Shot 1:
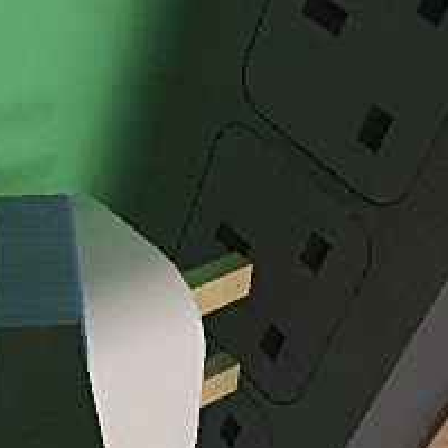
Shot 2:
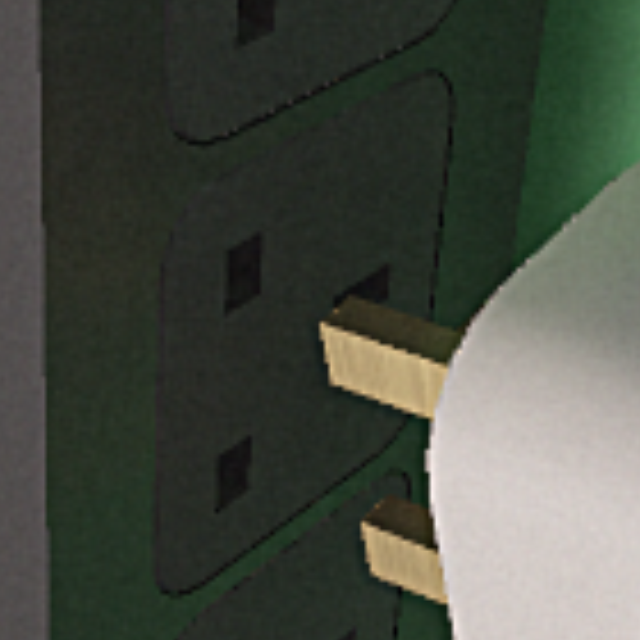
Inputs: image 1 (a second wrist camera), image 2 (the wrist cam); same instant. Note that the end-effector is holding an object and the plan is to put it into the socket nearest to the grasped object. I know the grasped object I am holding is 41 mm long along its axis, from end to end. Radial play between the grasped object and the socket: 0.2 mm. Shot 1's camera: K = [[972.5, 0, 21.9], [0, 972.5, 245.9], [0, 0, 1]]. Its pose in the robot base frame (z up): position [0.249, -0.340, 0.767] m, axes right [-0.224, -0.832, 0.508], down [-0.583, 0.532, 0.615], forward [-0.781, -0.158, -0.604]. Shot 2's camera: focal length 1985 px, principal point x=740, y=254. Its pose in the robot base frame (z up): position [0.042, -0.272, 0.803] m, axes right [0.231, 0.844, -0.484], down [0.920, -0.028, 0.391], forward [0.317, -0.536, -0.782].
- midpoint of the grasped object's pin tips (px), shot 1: x=203, y=293
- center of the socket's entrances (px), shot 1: x=257, y=266
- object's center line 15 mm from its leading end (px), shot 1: x=134, y=323
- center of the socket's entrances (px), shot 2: x=309, y=331
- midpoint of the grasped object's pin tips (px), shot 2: x=424, y=375
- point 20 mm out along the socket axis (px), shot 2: x=488, y=422
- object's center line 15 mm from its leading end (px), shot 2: x=566, y=425
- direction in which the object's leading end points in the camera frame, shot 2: [-0.87, -0.26, 0.41]
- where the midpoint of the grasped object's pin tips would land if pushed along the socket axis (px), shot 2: x=306, y=315
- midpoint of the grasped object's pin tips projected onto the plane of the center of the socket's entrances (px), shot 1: x=256, y=276
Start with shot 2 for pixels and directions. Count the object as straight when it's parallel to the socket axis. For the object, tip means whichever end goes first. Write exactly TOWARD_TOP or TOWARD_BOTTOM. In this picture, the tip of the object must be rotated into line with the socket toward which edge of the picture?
TOWARD_TOP
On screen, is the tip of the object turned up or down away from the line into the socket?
down
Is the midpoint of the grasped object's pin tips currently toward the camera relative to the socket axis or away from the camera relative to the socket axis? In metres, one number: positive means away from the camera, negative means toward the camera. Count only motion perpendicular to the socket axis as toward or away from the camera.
-0.0019
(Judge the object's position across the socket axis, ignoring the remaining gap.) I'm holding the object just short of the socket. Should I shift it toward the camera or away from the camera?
I should shift it away from the camera.
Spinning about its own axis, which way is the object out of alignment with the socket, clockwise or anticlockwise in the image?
It's out anticlockwise.
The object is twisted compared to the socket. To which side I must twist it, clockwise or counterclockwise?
Clockwise
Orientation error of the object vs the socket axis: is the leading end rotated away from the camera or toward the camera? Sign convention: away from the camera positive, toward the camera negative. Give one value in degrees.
6
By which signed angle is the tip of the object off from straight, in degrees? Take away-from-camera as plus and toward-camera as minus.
+6°
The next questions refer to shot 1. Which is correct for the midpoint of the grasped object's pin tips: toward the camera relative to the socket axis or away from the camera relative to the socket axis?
away
